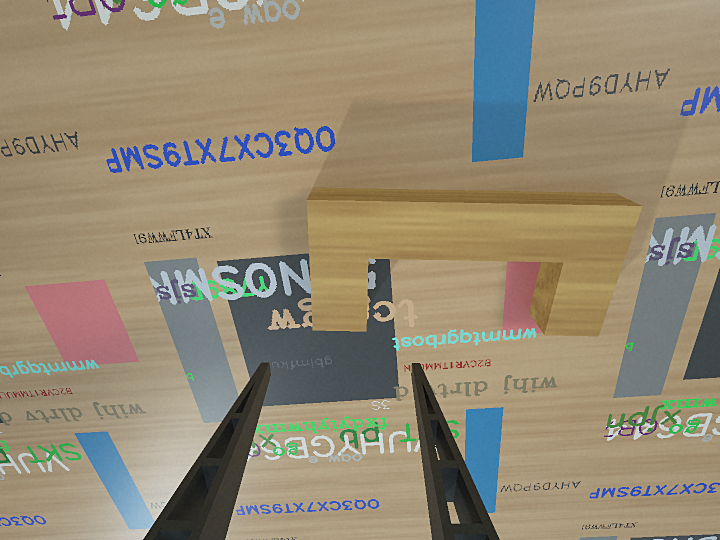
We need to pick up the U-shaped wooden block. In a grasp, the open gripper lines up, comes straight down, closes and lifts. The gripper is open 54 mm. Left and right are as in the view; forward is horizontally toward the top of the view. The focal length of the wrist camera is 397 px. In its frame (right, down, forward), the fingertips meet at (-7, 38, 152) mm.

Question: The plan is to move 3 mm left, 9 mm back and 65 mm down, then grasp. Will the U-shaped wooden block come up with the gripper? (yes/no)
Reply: yes

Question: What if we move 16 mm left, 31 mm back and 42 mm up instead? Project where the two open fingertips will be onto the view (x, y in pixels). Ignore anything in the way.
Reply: (202, 530) and (369, 532)

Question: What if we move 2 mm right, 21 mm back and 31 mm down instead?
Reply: (293, 360) and (406, 360)
